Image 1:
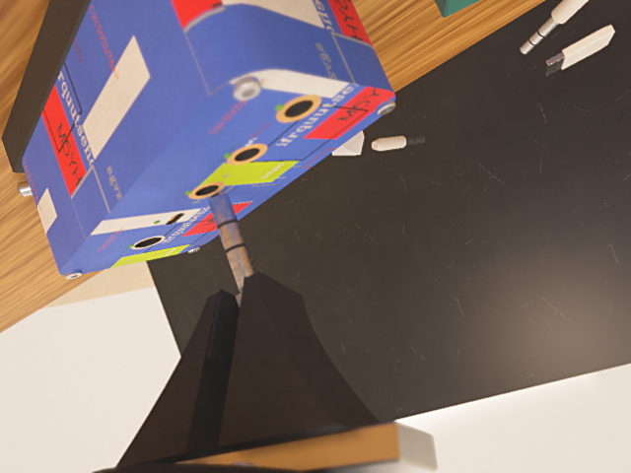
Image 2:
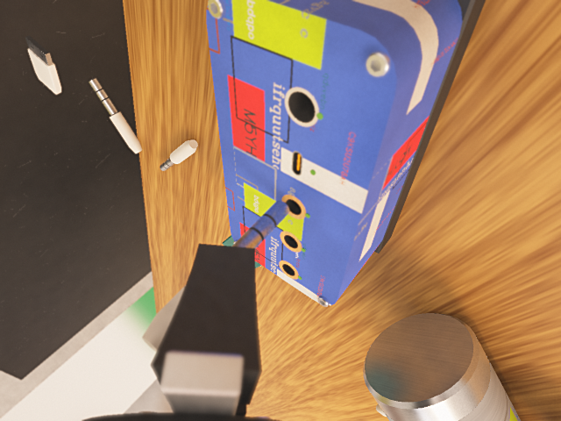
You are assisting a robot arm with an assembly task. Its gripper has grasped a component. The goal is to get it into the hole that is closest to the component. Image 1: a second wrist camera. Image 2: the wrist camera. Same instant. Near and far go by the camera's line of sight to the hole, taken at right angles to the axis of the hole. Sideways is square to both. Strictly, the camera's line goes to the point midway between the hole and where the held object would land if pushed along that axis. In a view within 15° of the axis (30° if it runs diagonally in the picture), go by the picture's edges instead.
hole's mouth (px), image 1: (207, 190)
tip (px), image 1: (217, 195)
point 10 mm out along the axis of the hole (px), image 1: (219, 221)
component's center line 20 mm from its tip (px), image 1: (239, 258)
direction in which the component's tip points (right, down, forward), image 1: [-0.36, -0.92, 0.15]
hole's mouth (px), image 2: (293, 207)
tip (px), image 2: (283, 205)
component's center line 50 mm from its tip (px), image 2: (187, 306)
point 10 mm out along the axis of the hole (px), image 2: (276, 223)
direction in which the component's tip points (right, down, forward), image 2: [0.58, -0.61, 0.54]
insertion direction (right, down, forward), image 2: [0.61, -0.59, 0.53]
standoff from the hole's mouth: 2 mm
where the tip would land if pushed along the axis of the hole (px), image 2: (287, 202)
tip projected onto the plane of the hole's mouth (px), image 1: (215, 190)
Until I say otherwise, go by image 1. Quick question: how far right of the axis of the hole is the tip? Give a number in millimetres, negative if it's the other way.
+2
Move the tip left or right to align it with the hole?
left
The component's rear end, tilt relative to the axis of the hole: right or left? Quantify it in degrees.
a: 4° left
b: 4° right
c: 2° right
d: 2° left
d
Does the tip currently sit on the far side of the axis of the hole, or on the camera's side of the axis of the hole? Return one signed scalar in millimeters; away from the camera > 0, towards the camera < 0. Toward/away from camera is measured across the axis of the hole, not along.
+2
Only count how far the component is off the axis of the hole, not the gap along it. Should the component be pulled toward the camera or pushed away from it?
pulled
